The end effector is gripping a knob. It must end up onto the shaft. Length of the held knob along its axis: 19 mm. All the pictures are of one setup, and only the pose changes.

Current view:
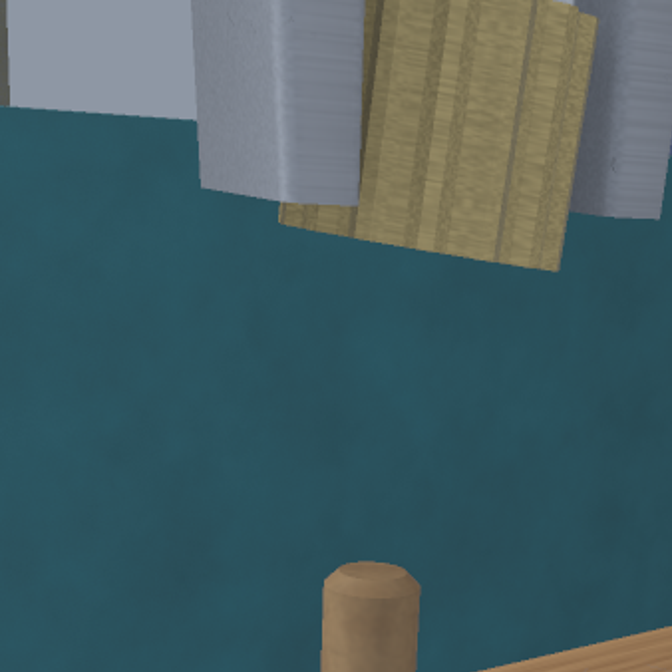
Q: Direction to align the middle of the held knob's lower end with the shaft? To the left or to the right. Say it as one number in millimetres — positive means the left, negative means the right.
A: 2.7
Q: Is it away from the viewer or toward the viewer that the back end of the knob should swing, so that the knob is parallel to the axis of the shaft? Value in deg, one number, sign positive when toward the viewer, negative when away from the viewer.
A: 3
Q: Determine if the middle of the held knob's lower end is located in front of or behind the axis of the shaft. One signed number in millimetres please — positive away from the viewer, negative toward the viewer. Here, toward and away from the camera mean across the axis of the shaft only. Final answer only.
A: 2.3
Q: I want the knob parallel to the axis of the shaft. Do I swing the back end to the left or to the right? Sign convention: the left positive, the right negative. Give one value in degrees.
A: 5
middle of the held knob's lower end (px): (420, 247)
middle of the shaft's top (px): (372, 570)

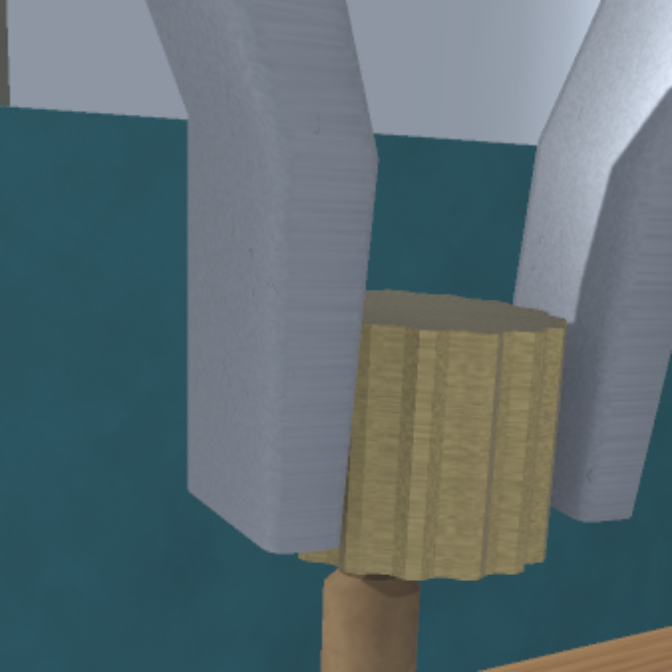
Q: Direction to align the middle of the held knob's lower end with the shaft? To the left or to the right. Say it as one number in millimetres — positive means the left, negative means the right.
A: 3.0
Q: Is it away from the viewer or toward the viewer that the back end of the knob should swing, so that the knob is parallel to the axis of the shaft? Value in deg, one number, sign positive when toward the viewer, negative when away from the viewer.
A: -1
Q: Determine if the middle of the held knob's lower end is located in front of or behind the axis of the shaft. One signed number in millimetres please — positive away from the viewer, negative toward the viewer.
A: -1.7
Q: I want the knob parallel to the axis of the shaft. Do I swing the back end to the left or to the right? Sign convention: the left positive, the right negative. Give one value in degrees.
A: 1
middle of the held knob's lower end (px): (410, 540)
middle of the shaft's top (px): (372, 570)

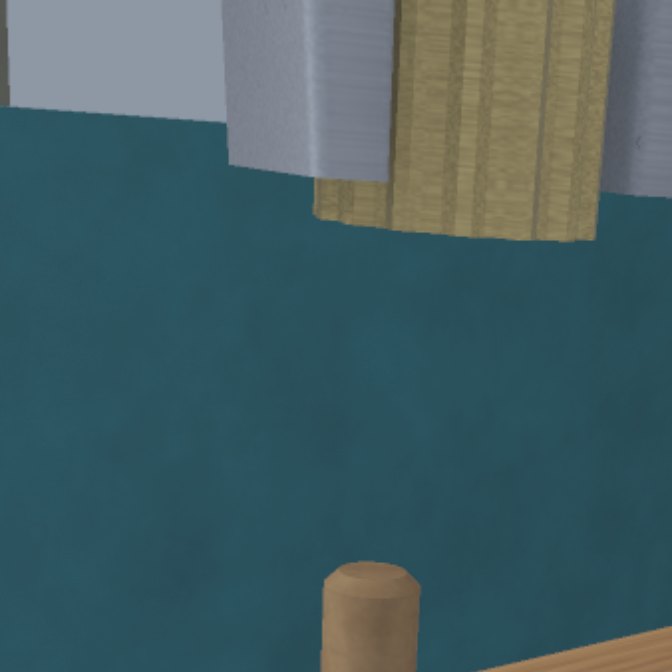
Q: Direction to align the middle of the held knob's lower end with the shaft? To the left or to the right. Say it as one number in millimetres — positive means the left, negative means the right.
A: 5.4
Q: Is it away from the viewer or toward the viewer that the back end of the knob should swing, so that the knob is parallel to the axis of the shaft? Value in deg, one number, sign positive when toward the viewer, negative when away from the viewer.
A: 0
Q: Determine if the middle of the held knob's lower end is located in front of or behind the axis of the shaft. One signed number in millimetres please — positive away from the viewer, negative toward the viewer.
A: 3.2
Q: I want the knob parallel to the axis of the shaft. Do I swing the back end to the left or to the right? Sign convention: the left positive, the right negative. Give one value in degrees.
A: 0
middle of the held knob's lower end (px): (455, 226)
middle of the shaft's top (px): (372, 570)

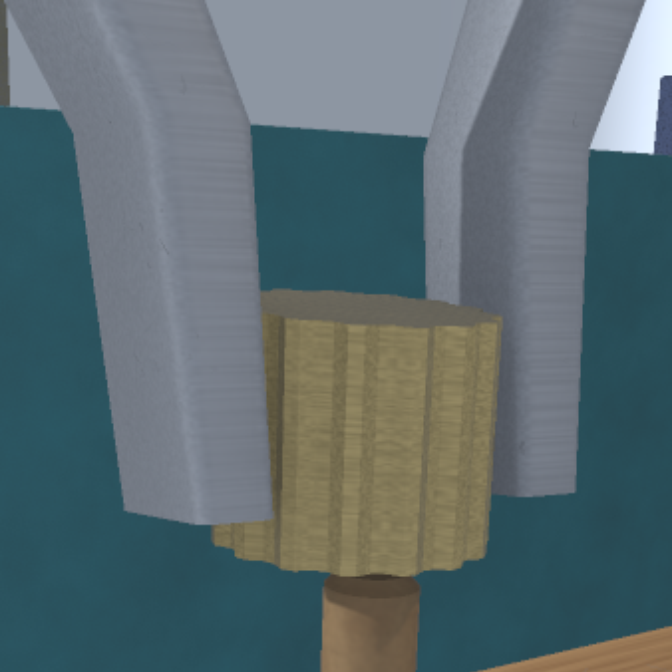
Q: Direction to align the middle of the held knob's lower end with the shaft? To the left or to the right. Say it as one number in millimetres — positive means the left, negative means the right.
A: -1.9
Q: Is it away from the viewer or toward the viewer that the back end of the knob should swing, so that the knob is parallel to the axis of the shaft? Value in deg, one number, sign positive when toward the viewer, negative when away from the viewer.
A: 0
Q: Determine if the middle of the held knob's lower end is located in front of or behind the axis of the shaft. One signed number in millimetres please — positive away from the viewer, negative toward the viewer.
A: -1.3
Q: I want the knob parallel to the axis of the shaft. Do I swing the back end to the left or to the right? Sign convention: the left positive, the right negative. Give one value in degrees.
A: 0
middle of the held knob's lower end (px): (350, 539)
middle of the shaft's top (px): (372, 570)

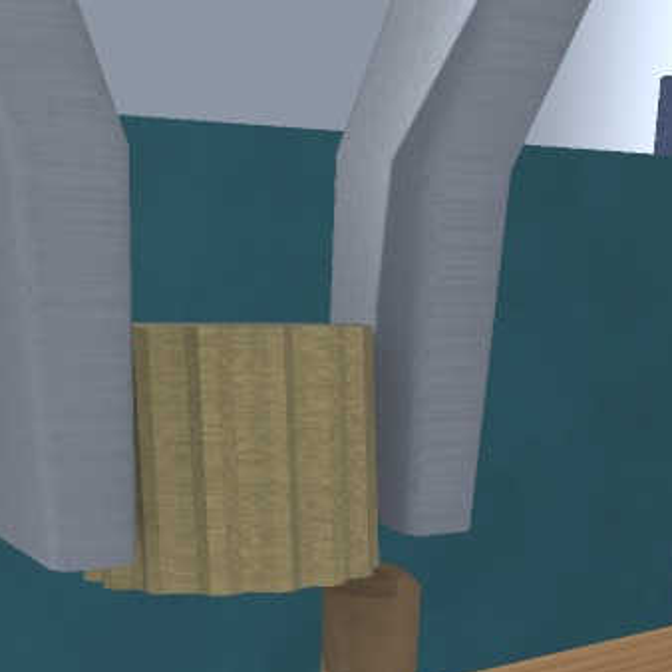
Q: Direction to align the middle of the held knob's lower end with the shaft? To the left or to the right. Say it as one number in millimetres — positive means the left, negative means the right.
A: -11.2
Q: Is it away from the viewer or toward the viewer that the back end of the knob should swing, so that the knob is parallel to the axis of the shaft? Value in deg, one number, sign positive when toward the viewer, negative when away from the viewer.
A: 6
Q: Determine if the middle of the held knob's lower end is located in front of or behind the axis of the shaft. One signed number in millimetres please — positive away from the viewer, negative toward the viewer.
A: -7.1
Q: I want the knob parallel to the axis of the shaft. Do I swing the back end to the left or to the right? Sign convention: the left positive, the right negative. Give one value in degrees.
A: -4
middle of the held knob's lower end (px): (233, 570)
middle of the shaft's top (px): (372, 570)

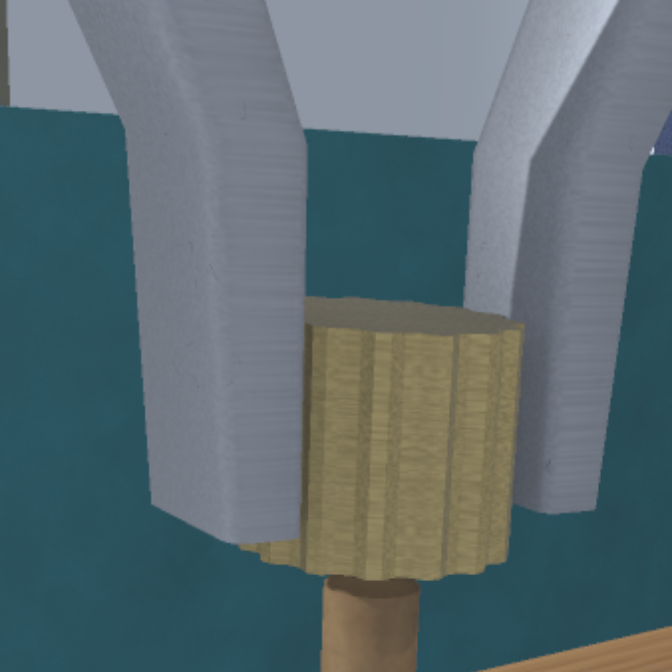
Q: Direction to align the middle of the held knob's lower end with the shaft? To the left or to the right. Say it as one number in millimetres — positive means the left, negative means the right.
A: 0.0
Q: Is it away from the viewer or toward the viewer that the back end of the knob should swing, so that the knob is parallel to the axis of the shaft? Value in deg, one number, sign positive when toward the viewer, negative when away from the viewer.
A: 0
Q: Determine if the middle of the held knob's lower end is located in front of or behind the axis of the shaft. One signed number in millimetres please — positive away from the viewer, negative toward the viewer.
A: 0.0
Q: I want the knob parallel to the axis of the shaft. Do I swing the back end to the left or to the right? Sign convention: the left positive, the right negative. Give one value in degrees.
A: 0
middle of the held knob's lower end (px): (373, 543)
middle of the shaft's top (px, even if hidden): (372, 570)

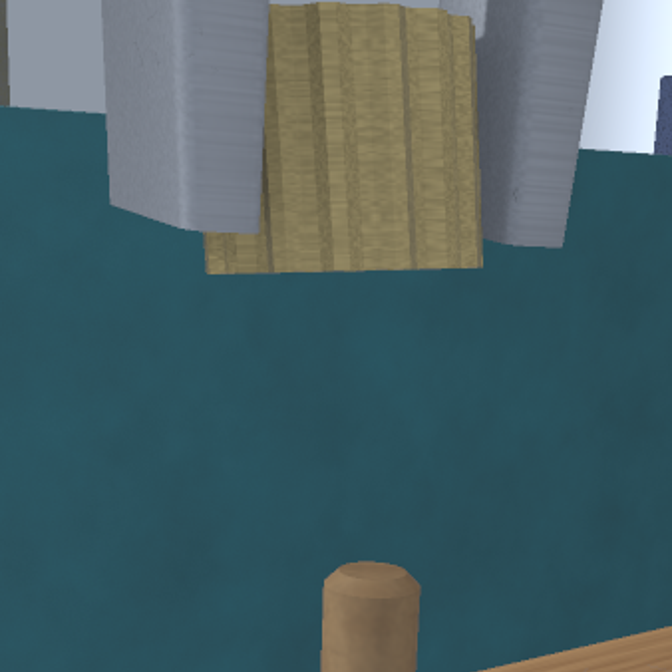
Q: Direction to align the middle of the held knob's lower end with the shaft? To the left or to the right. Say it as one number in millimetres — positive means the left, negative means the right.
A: -3.2
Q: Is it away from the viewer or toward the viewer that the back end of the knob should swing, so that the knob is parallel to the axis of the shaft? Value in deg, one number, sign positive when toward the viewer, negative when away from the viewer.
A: 5
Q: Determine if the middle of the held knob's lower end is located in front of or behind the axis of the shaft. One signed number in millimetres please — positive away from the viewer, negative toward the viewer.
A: 6.0
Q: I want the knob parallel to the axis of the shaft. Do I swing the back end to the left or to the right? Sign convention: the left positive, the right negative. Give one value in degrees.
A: -5
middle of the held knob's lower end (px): (345, 270)
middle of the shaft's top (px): (372, 570)
